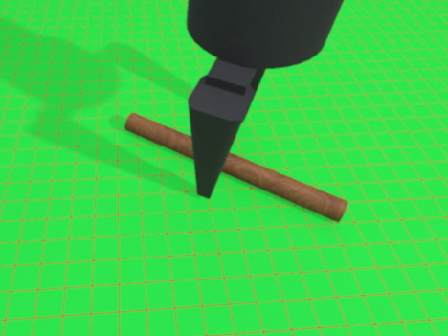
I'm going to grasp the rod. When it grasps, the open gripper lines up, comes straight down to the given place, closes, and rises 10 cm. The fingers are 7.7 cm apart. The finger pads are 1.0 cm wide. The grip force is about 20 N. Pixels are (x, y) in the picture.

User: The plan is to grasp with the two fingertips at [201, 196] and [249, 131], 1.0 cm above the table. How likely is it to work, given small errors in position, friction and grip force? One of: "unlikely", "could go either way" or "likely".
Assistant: could go either way
